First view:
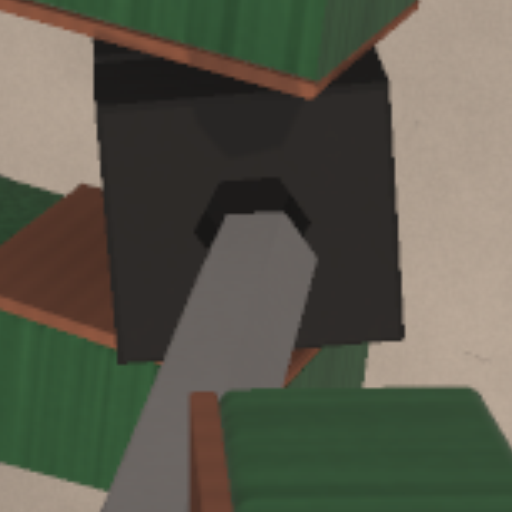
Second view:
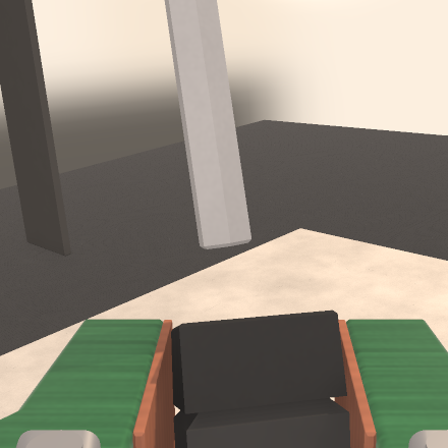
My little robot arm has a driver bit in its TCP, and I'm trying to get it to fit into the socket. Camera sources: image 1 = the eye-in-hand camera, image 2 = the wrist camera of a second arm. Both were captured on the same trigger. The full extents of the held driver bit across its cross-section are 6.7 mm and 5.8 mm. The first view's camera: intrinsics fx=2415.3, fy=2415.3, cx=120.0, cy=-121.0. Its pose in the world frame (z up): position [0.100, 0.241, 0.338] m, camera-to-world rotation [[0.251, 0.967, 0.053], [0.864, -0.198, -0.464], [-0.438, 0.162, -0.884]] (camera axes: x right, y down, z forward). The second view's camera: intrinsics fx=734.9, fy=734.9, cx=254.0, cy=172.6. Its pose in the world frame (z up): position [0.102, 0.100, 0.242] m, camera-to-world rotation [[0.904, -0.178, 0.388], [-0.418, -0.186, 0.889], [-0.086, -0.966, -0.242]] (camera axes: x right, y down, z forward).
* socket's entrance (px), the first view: [252, 227]
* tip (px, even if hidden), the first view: [260, 259]
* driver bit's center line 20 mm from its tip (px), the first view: [218, 382]
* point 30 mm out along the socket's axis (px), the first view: [295, 448]
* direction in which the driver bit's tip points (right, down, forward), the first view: [0.16, -0.16, 0.97]
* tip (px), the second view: [225, 245]
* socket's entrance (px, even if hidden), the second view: [245, 320]
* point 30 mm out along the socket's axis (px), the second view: [224, 82]
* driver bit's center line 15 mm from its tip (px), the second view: [208, 123]
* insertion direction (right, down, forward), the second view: [0.09, 0.97, -0.23]
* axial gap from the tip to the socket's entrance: 9.1 mm
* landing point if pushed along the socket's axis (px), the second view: [232, 321]
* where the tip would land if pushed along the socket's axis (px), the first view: [249, 203]
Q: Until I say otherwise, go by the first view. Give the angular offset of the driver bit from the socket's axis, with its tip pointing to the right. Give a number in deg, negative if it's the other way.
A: 10
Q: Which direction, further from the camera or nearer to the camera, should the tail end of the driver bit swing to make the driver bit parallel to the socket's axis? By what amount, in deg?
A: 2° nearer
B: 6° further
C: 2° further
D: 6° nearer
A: B
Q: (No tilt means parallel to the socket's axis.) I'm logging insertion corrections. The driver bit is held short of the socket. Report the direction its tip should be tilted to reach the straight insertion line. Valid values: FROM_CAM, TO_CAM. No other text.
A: TO_CAM
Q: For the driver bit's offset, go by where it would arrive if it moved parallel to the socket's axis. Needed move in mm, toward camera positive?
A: -1.6 mm
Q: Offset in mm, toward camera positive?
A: 1.6 mm
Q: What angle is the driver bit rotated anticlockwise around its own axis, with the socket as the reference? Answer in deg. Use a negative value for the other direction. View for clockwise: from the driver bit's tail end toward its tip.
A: 2
